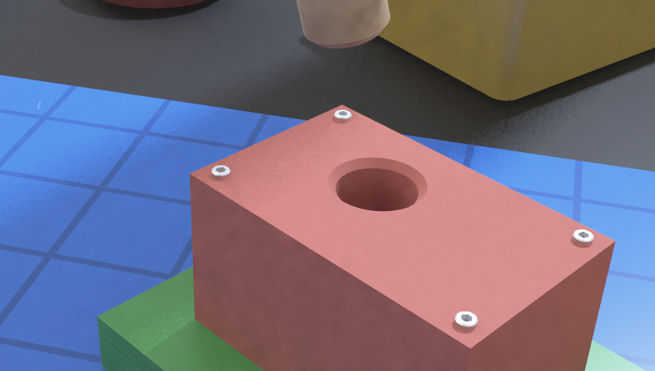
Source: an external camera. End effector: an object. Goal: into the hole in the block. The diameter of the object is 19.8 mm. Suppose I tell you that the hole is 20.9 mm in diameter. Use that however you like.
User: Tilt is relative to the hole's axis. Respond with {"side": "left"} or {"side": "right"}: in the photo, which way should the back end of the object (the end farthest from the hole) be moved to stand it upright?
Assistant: {"side": "right"}

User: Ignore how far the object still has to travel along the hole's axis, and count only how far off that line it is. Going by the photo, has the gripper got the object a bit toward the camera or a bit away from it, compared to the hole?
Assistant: A bit toward the camera, 2.6 mm.

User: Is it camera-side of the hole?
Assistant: Yes.

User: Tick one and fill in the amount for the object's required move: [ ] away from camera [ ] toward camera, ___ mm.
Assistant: Away from camera, 2.6 mm

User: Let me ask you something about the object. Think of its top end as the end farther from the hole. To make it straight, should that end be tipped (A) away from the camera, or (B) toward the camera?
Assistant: A

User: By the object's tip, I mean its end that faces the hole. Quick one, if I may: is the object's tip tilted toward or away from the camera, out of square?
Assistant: Away

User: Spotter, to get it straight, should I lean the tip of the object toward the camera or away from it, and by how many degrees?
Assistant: Toward the camera, 2°

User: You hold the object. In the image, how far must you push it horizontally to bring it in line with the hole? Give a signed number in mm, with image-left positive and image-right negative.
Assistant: -9.5 mm
